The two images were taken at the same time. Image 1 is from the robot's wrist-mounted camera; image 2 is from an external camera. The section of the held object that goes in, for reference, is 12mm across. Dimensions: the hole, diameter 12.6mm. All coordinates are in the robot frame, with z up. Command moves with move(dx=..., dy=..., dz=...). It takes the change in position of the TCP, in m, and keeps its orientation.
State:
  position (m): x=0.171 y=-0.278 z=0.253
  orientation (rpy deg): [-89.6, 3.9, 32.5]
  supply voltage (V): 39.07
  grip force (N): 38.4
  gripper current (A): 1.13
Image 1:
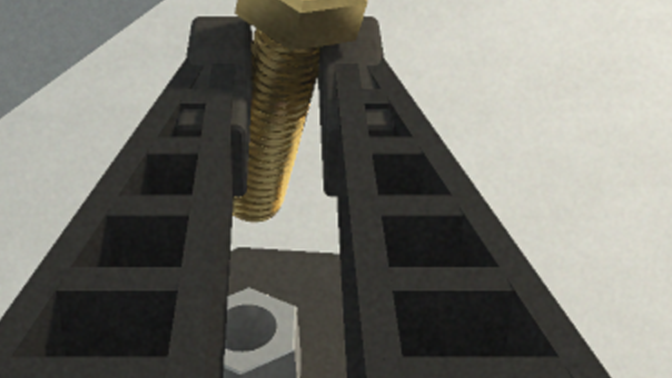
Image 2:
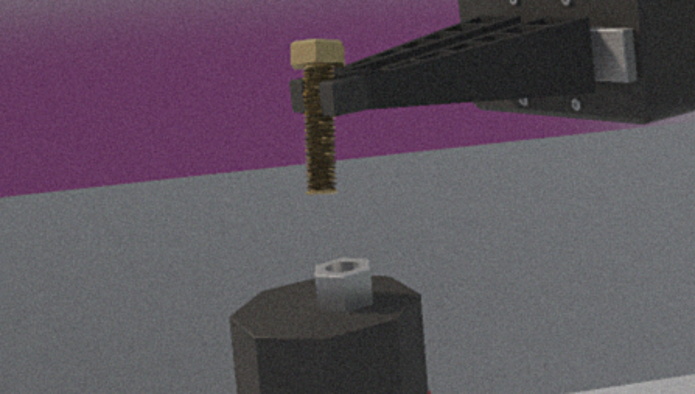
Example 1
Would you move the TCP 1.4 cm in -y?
move(dx=0.000, dy=-0.014, dz=0.000)
